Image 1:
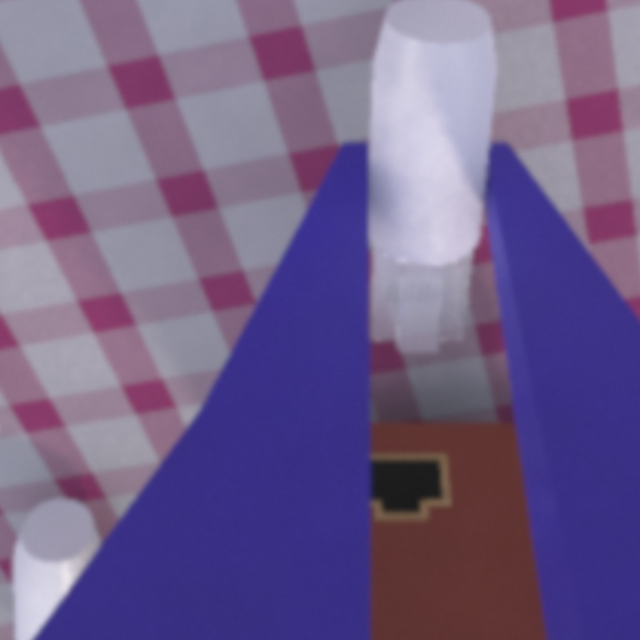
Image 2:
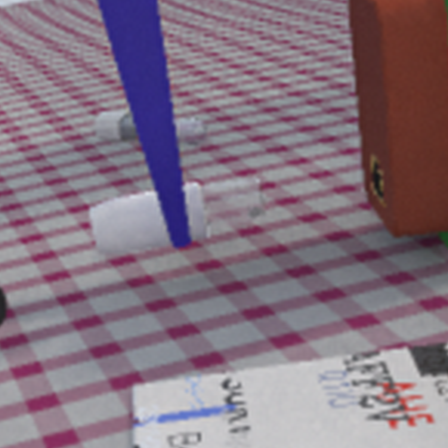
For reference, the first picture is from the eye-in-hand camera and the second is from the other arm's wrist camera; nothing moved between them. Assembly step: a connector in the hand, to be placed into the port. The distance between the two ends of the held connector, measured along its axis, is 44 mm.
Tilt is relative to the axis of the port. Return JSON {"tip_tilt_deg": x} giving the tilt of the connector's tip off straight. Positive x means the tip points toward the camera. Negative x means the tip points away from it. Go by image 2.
{"tip_tilt_deg": 2}
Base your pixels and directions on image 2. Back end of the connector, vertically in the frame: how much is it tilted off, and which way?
3°, down
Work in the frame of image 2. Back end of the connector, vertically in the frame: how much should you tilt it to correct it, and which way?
3°, up
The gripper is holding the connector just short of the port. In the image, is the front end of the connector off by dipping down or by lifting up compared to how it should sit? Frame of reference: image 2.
up
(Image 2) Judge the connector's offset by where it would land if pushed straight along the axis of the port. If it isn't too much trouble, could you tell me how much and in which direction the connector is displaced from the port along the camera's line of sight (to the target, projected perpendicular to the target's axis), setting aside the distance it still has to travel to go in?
1.6 mm away from the camera
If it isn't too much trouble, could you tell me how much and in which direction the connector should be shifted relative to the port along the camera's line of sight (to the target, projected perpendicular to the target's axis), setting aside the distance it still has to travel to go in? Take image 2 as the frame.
1.6 mm toward the camera
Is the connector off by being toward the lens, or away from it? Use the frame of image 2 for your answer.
Away from the lens, 1.6 mm.
